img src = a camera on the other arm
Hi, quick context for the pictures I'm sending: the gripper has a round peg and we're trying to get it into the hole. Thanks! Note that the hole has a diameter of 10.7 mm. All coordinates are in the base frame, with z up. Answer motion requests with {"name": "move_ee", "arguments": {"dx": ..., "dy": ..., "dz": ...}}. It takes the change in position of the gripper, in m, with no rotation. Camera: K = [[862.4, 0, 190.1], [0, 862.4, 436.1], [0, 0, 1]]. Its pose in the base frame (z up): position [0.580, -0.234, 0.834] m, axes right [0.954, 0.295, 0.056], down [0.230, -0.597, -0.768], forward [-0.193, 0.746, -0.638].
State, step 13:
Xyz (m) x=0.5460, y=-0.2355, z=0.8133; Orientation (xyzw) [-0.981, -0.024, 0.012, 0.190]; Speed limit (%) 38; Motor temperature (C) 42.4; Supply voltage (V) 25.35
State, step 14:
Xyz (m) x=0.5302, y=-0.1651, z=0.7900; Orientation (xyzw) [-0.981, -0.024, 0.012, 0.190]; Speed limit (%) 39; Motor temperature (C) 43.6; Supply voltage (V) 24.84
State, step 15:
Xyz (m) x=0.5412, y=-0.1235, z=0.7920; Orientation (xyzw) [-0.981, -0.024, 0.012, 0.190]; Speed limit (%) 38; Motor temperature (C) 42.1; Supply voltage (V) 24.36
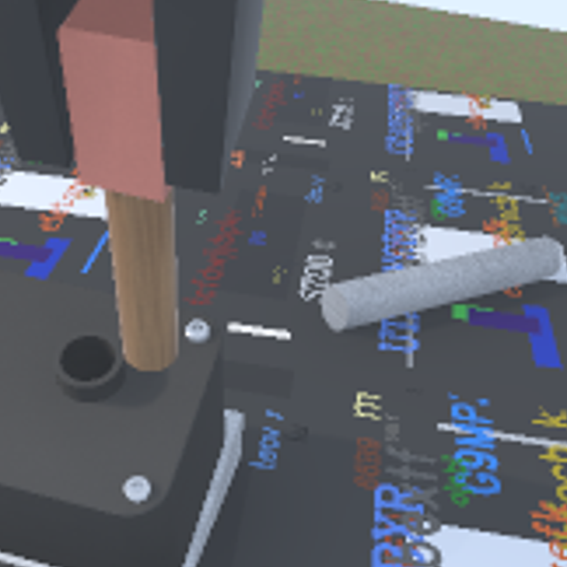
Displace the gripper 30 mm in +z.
{"name": "move_ee", "arguments": {"dx": 0.0000, "dy": 0.0000, "dz": 0.0300}}
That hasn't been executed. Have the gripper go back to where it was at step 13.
{"name": "move_ee", "arguments": {"dx": 0.0048, "dy": -0.1120, "dz": 0.0213}}
